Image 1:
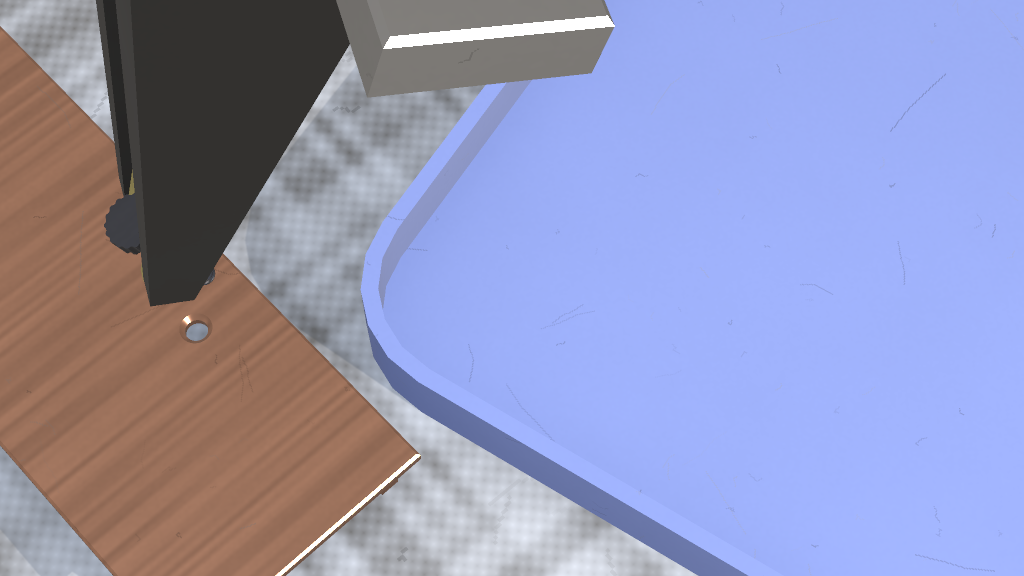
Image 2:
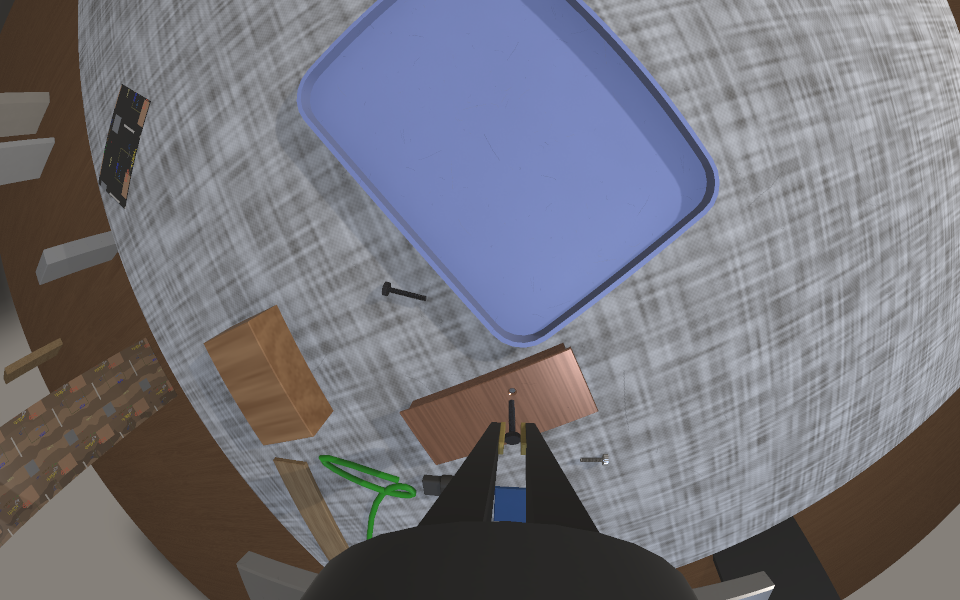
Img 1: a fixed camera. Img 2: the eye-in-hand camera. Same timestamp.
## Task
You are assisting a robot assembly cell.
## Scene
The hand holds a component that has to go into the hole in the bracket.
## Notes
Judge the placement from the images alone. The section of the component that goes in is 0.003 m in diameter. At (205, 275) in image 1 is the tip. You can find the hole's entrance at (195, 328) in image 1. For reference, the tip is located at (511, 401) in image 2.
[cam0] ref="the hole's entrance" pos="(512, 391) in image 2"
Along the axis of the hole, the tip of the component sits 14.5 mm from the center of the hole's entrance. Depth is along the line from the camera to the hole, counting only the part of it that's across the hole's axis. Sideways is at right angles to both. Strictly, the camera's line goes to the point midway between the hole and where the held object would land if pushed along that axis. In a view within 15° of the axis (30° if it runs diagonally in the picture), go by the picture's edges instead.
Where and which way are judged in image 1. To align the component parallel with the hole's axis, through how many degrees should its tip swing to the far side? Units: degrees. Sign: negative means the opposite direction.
-3
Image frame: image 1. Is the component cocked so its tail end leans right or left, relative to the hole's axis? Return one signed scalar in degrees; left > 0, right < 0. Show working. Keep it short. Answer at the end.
Tip at (205, 275)
20 mm back along its center line: (139, 226)
If it were straight, that would be at (181, 202)
The difference has a component of 47.7 px left
At about 8.23 px/mm, that's 47.7 / 8.23 = 5.8 mm
Its tail end leans asin(5.8 / 20) = 17° that way, so its tip points right
Final answer: 17
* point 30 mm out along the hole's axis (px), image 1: (158, 226)
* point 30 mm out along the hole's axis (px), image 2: (509, 427)
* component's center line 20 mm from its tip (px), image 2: (512, 436)
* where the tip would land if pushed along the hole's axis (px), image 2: (512, 385)
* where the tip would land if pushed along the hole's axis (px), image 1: (221, 321)
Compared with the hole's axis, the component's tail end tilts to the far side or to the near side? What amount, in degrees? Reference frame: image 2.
far side, 16°
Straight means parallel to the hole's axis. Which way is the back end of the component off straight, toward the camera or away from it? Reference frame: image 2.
Away from the camera, by 16°.
